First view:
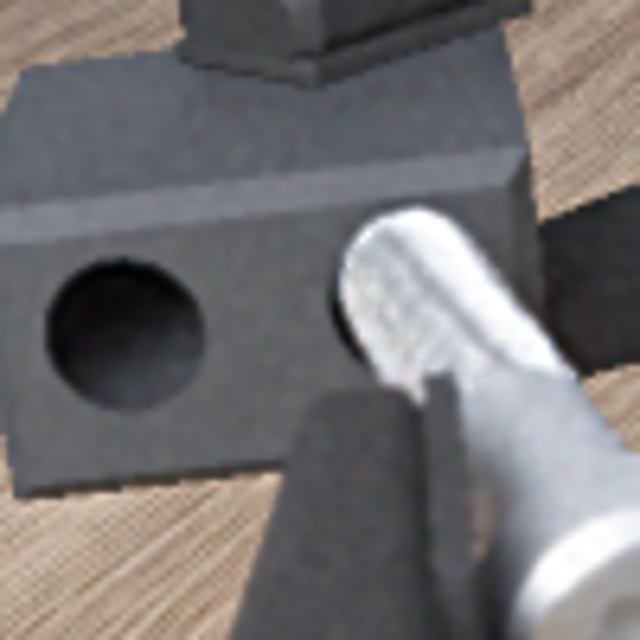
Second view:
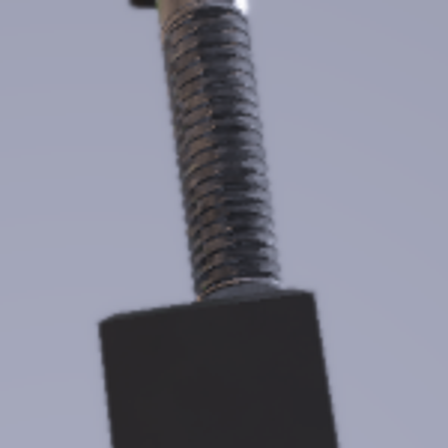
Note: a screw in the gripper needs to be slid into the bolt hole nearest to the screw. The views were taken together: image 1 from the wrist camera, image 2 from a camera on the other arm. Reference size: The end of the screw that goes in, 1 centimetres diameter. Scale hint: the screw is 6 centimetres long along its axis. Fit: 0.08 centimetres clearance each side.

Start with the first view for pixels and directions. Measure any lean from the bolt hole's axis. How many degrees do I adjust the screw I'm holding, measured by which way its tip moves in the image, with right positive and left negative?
10°

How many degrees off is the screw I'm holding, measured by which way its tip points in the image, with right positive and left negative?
-10°

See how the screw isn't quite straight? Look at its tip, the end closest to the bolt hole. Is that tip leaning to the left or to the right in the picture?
Left

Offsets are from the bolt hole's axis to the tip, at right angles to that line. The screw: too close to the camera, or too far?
Too close
